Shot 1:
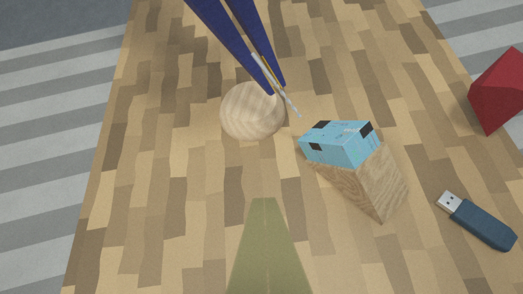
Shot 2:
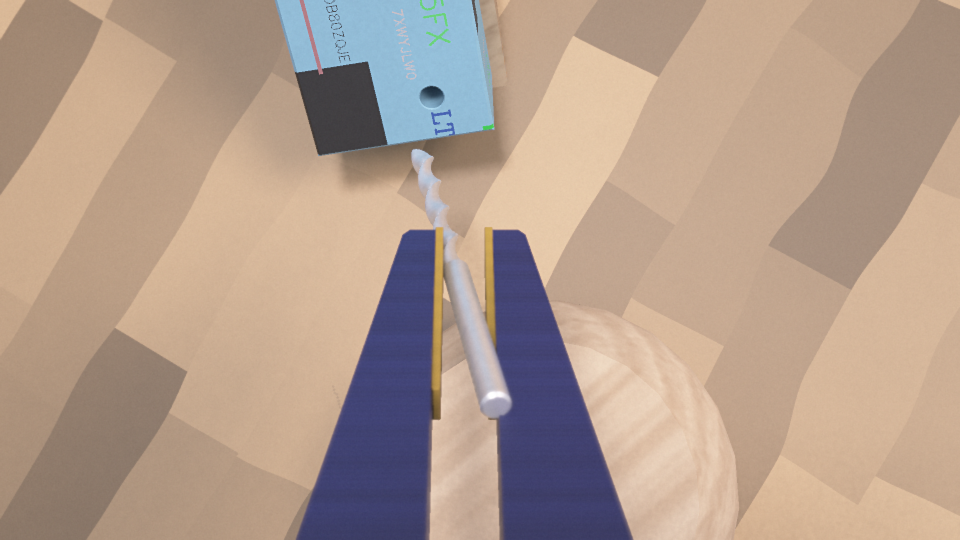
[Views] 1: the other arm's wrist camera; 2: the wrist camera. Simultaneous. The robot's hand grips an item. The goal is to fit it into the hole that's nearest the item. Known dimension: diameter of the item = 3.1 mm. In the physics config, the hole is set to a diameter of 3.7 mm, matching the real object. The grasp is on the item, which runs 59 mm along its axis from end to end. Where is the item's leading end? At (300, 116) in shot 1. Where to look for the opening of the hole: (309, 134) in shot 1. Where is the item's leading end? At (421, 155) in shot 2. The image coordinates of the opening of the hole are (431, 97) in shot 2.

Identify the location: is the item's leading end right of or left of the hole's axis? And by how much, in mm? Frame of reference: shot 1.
Right, 0.7 mm

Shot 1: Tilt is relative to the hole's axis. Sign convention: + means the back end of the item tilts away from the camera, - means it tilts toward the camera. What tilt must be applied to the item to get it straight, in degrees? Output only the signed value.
+8.0

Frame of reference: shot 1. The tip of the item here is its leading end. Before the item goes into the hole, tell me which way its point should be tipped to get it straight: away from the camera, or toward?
Toward

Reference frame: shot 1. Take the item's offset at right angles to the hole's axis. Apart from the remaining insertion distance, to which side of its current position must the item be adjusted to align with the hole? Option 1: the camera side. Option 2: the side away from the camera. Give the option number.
1

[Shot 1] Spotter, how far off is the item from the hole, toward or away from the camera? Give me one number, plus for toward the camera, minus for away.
-1.3 mm

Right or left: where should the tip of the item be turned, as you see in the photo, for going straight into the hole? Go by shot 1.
left
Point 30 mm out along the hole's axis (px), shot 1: (290, 101)
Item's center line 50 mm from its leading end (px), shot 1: (260, 64)
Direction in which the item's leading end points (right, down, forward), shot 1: [0.60, 0.68, 0.43]
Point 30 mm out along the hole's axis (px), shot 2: (426, 203)
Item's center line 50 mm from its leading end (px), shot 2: (480, 353)
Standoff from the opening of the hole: 15.6 mm
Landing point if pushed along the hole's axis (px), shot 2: (424, 104)
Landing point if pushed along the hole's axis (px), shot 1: (309, 133)
